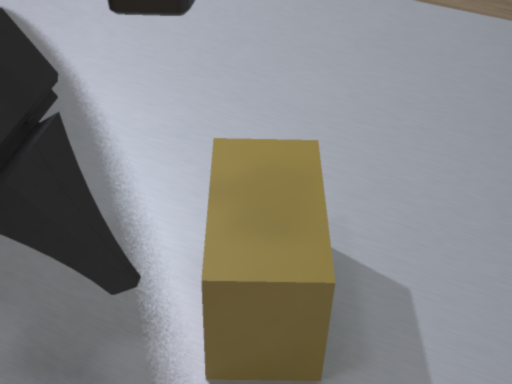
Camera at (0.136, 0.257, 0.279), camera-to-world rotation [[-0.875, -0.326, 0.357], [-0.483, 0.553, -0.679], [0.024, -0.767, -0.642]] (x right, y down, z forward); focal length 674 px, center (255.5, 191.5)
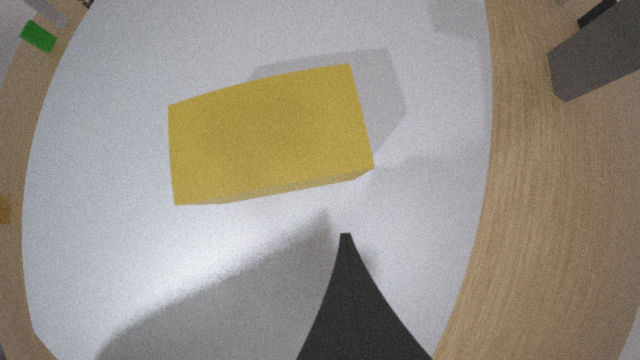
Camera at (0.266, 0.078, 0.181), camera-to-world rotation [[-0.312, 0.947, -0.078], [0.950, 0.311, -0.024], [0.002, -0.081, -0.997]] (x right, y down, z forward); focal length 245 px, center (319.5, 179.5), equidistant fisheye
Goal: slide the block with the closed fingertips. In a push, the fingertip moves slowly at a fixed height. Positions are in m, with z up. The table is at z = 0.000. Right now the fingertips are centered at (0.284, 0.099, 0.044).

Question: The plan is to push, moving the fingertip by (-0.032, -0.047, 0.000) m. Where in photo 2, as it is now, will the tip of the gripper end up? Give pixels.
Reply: (282, 163)

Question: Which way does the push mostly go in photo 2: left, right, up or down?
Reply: up

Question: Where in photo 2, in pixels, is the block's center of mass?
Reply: (271, 146)

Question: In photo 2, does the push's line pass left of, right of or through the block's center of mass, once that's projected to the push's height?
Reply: Through it

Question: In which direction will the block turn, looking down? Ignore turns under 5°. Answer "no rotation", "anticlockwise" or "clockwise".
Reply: no rotation

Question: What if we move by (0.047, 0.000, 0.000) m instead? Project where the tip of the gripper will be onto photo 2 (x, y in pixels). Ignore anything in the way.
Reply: (318, 314)
